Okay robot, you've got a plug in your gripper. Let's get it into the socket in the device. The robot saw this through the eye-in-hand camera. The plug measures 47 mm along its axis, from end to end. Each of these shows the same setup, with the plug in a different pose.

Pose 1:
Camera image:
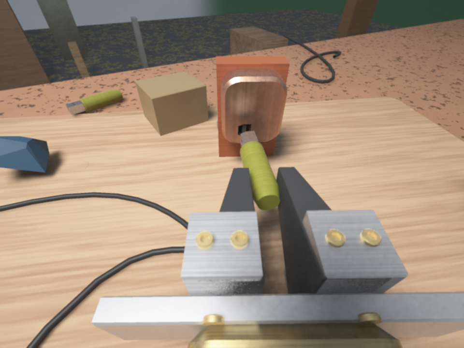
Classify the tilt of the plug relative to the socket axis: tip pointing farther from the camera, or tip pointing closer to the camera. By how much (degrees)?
farther, 2 degrees
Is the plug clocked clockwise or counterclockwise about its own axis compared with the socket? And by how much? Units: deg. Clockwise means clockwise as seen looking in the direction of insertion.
counterclockwise, 2 degrees
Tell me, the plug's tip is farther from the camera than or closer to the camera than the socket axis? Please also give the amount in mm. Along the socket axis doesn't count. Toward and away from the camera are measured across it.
closer, 2.9 mm
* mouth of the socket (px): (244, 130)
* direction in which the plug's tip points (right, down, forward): [-0.12, -0.66, 0.74]
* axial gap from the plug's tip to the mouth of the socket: 12.1 mm

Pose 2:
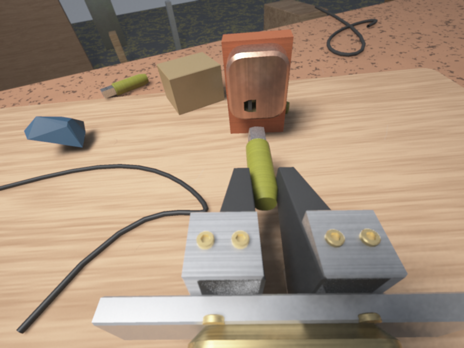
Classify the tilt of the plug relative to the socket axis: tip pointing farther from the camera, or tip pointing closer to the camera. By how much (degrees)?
farther, 1 degree
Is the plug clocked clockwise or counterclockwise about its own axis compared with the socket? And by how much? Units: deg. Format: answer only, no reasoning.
clockwise, 10 degrees
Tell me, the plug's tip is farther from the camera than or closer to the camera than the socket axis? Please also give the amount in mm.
closer, 0.1 mm
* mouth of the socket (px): (250, 106)
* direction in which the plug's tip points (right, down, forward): [-0.01, -0.72, 0.69]
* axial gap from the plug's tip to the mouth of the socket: 27.3 mm

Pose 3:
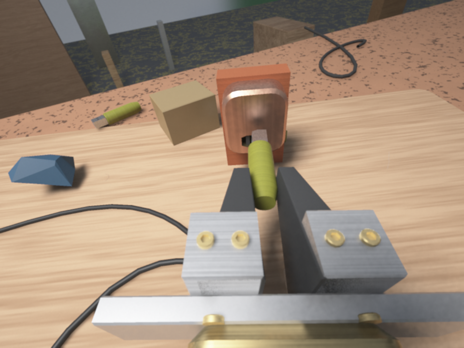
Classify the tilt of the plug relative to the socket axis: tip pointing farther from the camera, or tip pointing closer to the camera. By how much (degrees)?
farther, 2 degrees
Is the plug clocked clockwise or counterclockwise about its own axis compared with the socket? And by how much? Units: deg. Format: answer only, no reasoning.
clockwise, 4 degrees
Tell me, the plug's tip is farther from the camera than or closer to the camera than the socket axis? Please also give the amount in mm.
closer, 8.1 mm
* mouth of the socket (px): (247, 141)
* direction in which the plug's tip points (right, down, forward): [0.04, -0.68, 0.73]
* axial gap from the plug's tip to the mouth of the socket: 7.4 mm
